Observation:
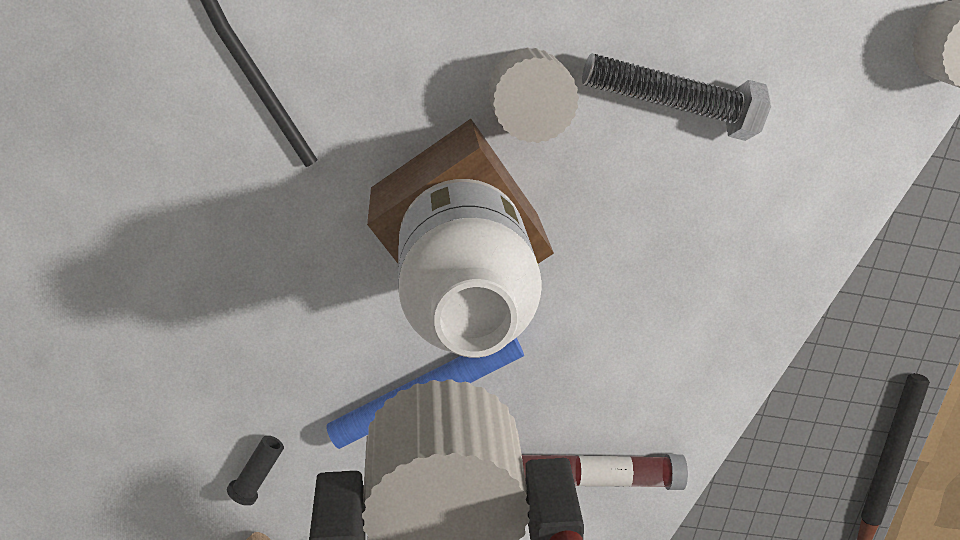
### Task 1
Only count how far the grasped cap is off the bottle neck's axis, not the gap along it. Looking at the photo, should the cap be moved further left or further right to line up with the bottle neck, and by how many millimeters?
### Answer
Further right, 11.0 mm

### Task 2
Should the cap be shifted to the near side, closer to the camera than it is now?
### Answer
No

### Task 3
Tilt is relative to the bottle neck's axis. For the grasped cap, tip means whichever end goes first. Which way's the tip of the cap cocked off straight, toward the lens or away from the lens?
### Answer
Toward
